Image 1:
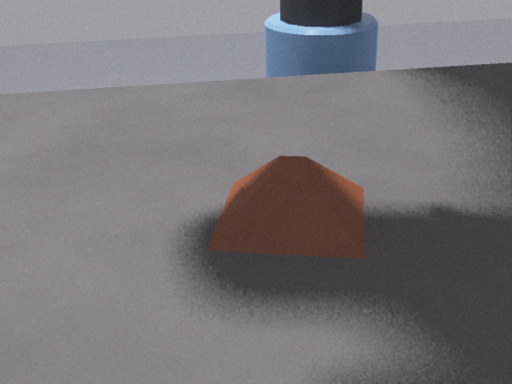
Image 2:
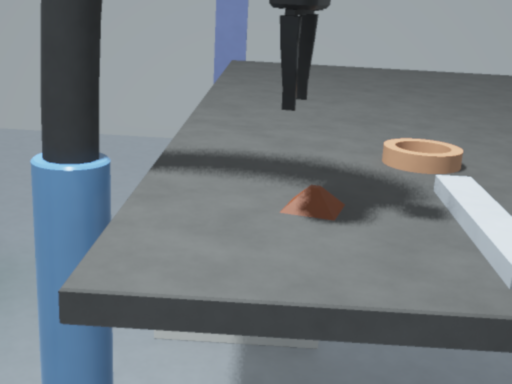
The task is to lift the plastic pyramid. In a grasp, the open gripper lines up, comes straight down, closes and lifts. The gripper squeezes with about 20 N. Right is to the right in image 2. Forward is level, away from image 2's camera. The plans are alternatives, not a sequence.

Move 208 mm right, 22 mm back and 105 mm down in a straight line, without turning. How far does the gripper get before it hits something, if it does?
About 198 mm

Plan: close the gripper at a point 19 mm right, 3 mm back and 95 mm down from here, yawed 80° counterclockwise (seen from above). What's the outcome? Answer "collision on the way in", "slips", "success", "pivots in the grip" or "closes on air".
slips

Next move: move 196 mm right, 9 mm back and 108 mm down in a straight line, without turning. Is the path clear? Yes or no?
No
